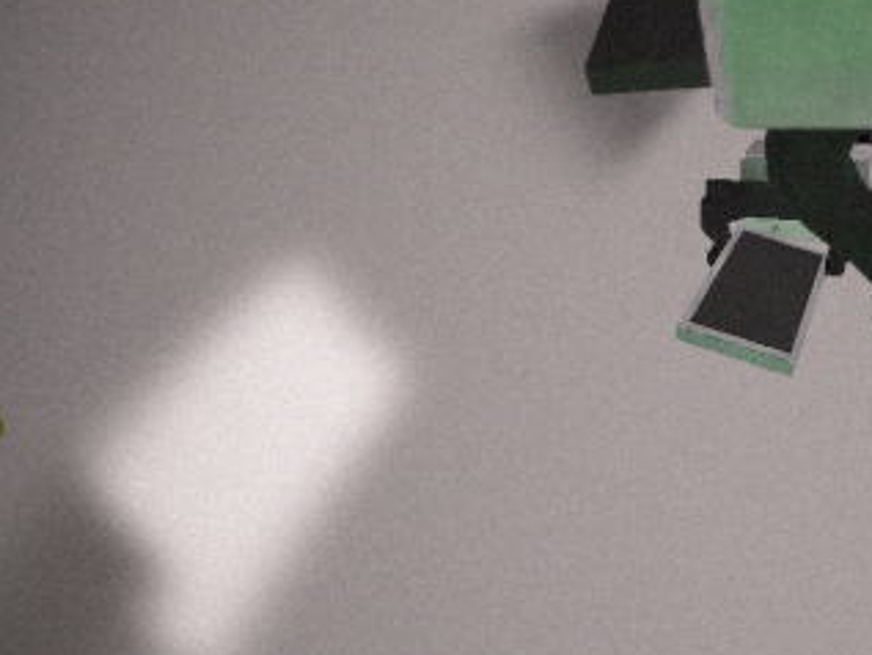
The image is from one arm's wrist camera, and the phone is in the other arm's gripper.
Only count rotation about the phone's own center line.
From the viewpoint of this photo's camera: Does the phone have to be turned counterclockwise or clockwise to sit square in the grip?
counterclockwise
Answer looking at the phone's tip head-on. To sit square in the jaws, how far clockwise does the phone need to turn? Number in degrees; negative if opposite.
-15.0
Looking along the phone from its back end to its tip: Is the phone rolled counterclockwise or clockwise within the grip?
counterclockwise
